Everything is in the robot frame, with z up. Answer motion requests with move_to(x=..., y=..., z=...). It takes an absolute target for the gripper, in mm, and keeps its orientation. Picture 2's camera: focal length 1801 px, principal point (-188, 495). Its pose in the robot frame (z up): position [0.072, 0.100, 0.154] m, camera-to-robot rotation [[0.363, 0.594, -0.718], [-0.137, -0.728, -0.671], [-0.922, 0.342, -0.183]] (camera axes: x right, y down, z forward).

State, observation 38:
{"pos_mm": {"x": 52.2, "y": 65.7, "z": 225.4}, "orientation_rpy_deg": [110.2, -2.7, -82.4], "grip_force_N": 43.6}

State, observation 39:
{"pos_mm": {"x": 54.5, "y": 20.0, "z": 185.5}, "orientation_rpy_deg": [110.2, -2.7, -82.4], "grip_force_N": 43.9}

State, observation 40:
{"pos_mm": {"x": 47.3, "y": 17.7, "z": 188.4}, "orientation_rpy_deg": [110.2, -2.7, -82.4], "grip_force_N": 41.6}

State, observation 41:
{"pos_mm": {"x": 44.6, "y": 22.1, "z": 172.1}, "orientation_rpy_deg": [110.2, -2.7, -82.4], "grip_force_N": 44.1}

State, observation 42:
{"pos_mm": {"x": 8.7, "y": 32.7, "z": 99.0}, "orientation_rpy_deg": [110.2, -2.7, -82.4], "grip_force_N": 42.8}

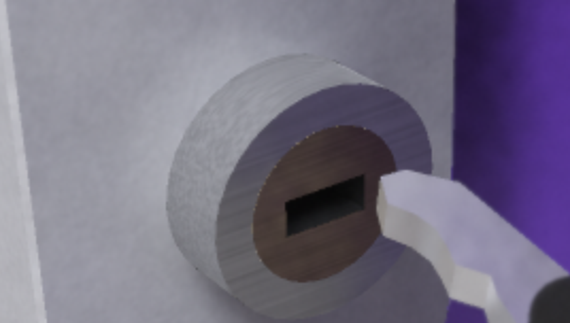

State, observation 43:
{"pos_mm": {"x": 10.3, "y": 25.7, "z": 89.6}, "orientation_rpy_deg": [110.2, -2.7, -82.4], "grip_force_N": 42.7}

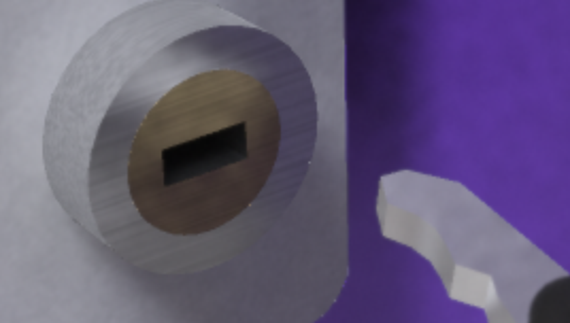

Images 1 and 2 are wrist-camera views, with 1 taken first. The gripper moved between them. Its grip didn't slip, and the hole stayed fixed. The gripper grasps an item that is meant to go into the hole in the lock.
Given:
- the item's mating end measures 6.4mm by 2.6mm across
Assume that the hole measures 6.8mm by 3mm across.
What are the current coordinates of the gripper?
{"x": 10.3, "y": 25.7, "z": 89.6}
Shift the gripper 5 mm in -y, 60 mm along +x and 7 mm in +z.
move_to(x=70.3, y=20.7, z=96.6)
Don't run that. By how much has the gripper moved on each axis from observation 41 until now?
{"x": -34.3, "y": 3.6, "z": -82.5}
